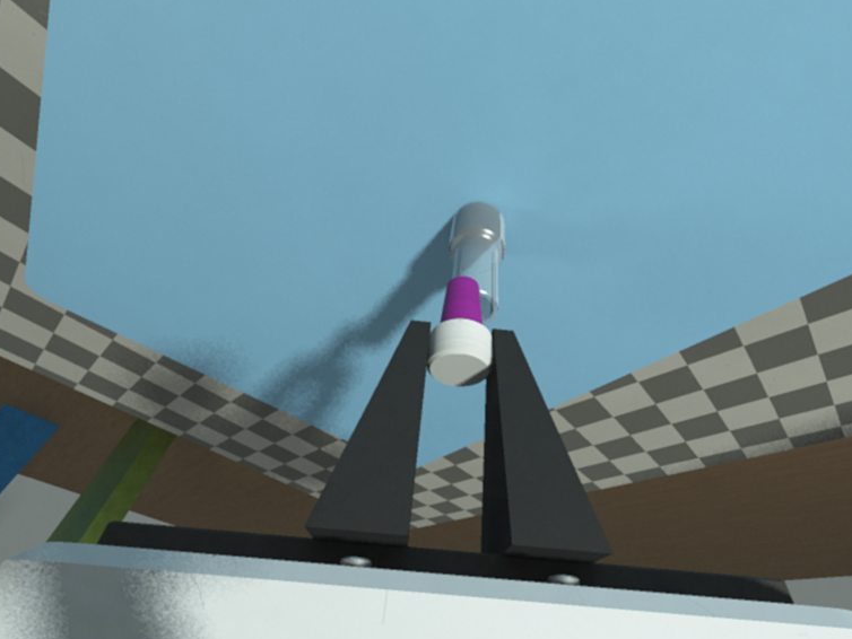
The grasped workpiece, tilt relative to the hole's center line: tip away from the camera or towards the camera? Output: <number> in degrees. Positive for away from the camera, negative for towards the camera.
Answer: -5
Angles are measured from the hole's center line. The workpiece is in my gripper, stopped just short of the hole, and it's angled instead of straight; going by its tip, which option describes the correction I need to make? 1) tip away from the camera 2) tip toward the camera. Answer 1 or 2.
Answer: 1
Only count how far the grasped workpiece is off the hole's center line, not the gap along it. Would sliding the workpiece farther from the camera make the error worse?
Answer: No
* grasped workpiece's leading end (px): (462, 288)
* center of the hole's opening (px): (473, 309)
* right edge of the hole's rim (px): (493, 310)
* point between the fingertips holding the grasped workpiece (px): (460, 335)
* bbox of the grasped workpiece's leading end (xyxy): [446, 275, 479, 299]
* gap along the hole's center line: 2 mm
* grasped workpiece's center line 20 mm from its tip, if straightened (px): (458, 330)
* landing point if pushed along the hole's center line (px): (463, 284)
